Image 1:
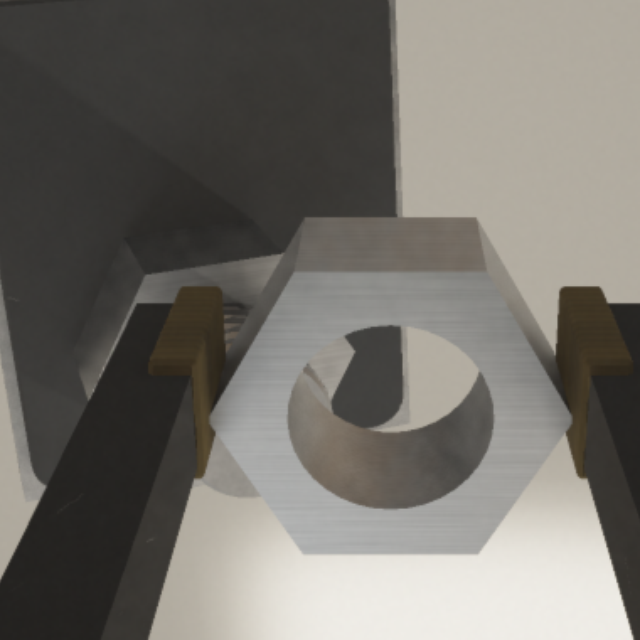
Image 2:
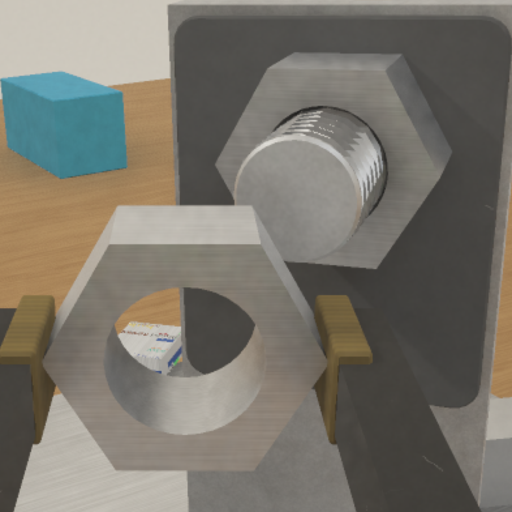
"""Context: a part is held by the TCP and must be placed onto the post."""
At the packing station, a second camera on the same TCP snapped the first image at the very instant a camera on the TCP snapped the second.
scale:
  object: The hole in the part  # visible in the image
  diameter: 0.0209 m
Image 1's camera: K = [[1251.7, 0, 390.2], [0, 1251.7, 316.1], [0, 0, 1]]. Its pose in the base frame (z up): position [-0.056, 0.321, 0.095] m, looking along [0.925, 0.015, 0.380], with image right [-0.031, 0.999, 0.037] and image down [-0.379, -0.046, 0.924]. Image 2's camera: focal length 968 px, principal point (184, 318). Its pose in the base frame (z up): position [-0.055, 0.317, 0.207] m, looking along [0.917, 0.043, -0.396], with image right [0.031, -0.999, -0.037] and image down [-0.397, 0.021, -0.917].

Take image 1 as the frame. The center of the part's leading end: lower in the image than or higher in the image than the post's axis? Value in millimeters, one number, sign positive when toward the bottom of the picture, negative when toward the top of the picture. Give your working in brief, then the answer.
Leading end at (390, 350), post at (260, 430)
Gap along the axis ≈ 13.2 mm
Pushed straight on, it lands at (353, 311)
Its miss has a component of 105.1 px toward the top of the picture
Scale that way ≈ 7.44 px/mm
Offset = 105.1 / 7.44 = 14.1 mm
Final answer: -14.1
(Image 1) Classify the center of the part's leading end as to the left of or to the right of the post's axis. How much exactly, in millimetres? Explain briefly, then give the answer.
Leading end at (390, 350), post at (260, 430)
Gap along the axis ≈ 13.2 mm
Pushed straight on, it lands at (353, 311)
Its miss has a component of 96.8 px to the right
Scale that way ≈ 7.88 px/mm
Offset = 96.8 / 7.88 = 12.3 mm
Final answer: 12.3 mm right
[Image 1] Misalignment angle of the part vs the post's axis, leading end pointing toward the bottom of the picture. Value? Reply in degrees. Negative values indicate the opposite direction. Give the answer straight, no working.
-1
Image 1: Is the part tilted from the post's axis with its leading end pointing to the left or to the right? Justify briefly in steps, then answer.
Leading end at (390, 350)
10 mm back along its center line: (390, 389)
If it were straight, that would be at (423, 385)
The difference has a component of 31.1 px to the left
At about 8.89 px/mm, that's 31.1 / 8.89 = 3.5 mm
Its back end leans asin(3.5 / 10) = 20° that way, so its leading end points to the right
Final answer: Right
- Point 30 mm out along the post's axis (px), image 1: (336, 554)
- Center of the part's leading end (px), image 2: (184, 312)
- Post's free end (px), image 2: (295, 201)
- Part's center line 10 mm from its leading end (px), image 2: (184, 340)
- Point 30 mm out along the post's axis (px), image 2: (231, 271)
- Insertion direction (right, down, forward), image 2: [0.35, -0.38, 0.85]
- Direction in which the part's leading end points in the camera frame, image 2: [0.00, -0.39, 0.92]
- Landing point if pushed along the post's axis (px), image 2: (214, 280)
